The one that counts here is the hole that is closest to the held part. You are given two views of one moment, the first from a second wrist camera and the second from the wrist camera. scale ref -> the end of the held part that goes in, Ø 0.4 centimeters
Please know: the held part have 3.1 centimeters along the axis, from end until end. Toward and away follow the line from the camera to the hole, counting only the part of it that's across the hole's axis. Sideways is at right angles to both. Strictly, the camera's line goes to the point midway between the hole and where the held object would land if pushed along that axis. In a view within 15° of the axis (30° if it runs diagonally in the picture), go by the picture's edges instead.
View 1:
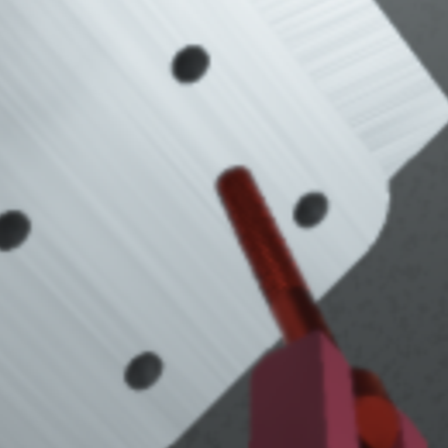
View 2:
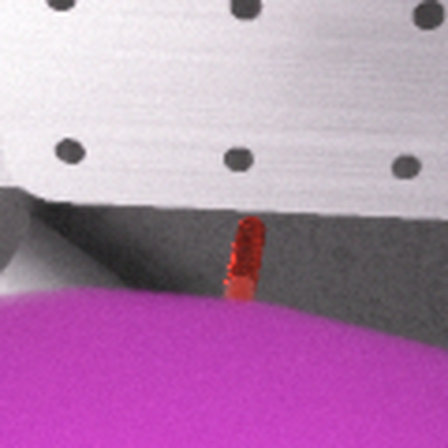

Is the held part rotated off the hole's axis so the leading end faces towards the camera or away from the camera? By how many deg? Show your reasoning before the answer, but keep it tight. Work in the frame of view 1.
If it were straight, the held part would be seen about 37° from end-on
It's seen about 42° from end-on
Its back end leans 42 - 37 = 5° away from the camera, so its leading end points towards the camera
Answer: towards, 5 degrees
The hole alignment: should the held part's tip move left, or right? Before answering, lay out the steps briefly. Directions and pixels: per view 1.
Leading end at (233, 181), hole at (190, 64)
Gap along the axis ≈ 23.1 mm
Pushed straight in, it lands at (148, 80)
Its miss has a component of 42.4 px left
Scale that way ≈ 9.39 px/mm
Offset = 42.4 / 9.39 = 4.5 mm
Answer: right
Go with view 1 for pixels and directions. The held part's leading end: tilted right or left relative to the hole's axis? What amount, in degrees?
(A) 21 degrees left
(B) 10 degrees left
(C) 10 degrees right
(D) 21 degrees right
C
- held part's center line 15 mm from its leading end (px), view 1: (285, 291)
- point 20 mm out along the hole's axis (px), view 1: (266, 147)
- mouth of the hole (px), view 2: (238, 159)
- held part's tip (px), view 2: (252, 228)
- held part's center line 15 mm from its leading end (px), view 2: (242, 282)
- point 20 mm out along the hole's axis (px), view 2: (235, 240)
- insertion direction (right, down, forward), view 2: [0.00, -0.67, 0.74]
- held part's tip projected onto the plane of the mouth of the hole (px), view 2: (254, 134)
